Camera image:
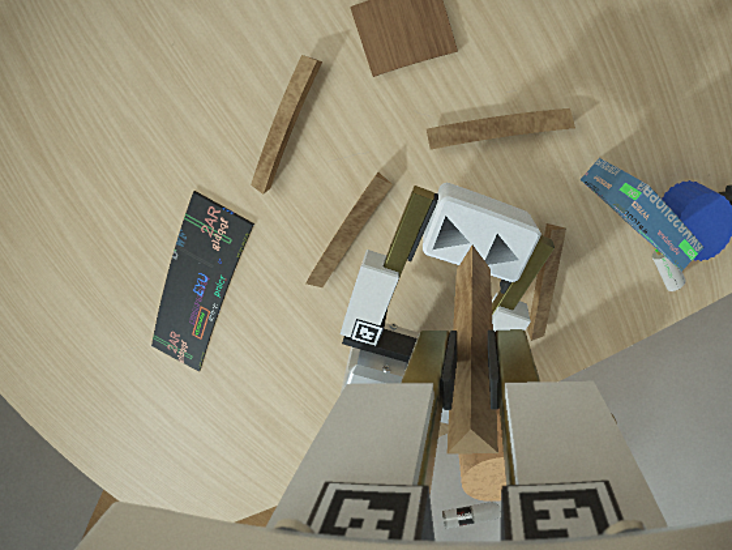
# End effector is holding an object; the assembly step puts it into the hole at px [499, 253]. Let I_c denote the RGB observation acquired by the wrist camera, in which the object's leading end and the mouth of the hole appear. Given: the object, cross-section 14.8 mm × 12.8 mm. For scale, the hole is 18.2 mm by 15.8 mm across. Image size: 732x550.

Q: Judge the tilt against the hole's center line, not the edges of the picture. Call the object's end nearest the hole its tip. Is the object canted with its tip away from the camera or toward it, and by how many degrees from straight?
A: Tip toward the camera, 6°
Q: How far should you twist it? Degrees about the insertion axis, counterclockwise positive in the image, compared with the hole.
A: +6
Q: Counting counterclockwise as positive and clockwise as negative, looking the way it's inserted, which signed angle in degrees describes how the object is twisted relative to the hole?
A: -6°
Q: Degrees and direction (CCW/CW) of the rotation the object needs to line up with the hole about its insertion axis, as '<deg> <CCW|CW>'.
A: 6 CCW
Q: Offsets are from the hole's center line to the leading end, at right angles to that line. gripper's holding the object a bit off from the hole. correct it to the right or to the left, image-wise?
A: to the right
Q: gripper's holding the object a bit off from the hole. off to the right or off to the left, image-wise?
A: to the left
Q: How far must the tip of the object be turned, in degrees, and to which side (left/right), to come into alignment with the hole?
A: 7 degrees, left
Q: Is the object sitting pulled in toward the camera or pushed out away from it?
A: Pulled in toward the camera, 7.7 mm.
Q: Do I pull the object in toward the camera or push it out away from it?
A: Push it out away from the camera, 7.7 mm.
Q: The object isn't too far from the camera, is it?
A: No, it isn't.
